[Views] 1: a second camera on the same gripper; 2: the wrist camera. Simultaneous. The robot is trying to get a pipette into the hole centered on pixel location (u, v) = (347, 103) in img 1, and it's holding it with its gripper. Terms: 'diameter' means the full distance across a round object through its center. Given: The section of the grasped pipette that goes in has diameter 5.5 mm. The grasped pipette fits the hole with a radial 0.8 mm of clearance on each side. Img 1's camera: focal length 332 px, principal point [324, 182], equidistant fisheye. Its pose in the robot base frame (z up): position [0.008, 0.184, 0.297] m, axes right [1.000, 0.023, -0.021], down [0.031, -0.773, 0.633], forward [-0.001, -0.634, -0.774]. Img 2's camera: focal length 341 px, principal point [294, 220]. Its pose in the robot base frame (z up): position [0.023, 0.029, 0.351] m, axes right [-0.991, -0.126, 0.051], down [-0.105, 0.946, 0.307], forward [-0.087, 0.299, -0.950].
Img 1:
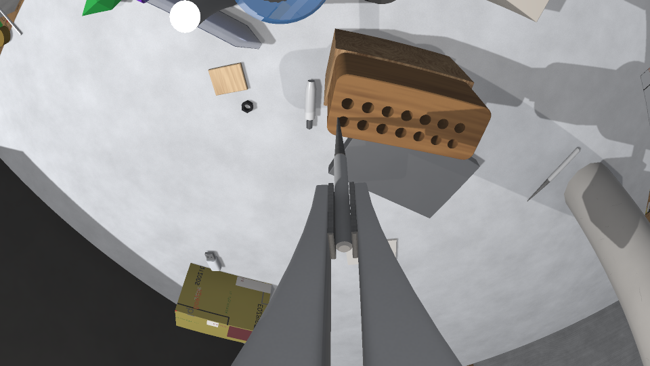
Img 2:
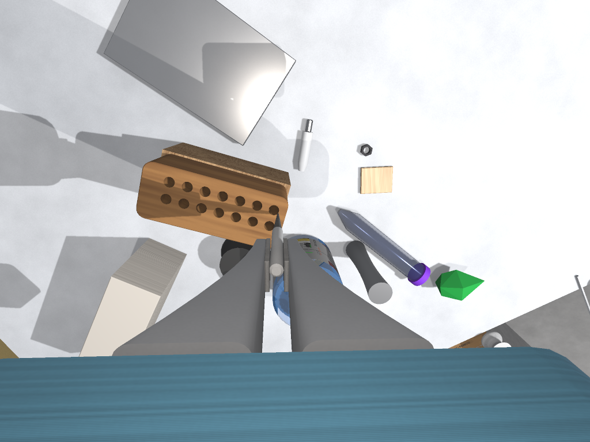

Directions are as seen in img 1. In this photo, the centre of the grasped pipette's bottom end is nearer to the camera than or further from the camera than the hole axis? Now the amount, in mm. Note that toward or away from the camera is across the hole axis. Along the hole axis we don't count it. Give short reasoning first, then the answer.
Img 1: tip at [338, 118], hole at [347, 103]
Img 2: tip at [278, 214], hole at [269, 225]
Let g be the gap along the axis, d the offset away from img 1's camera, and s the offset to the right in img 1
s ≈ -5.9 mm
In img 1 it looks 7.7 mm out along the axis: 0.43 g + 0.9 d + 0.03 s = 7.7
In img 2 it looks -8.5 mm out along the axis: 0.32 g - 0.95 d + 0.05 s = -8.5
Solving: g = 0.1 mm, d = 8.7 mm
So: Further, 8.7 mm

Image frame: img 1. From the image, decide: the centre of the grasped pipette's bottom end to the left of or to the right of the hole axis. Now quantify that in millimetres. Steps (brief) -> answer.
Tip at [338, 118], hole at [347, 103]
Gap along the axis ≈ 0.2 mm
Pushed straight in, it lands at [338, 118]
Its miss has a component of 10.4 px to the left
Scale that way ≈ 1.78 px/mm
Offset = 10.4 / 1.78 = 5.8 mm
So: Left, 5.8 mm

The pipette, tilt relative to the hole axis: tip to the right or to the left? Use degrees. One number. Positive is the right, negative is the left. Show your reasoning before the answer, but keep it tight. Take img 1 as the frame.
Tip at [338, 118]
50 mm back along its center line: [340, 173]
If it were straight, that would be at [339, 171]
The difference has a component of 1.3 px to the right
At about 2.24 px/mm, that's 1.3 / 2.24 = 0.6 mm
Its rear end leans asin(0.6 / 50) = 1° that way, so its tip points to the left
So: -1

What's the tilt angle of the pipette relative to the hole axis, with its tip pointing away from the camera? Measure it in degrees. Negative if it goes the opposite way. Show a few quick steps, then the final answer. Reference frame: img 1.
Tip at [338, 118]
50 mm back along its center line: [340, 173]
If it were straight, that would be at [339, 171]
The difference has a component of 2.5 px further from the camera
At about 1.78 px/mm, that's 2.5 / 1.78 = 1.4 mm
Its rear end leans asin(1.4 / 50) = 2° that way, so its tip points nearer to the camera
So: -2
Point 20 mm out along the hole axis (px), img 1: [349, 120]
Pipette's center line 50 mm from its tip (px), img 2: [277, 238]
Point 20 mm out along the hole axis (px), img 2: [268, 236]
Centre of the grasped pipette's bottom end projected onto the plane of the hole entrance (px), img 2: [278, 213]
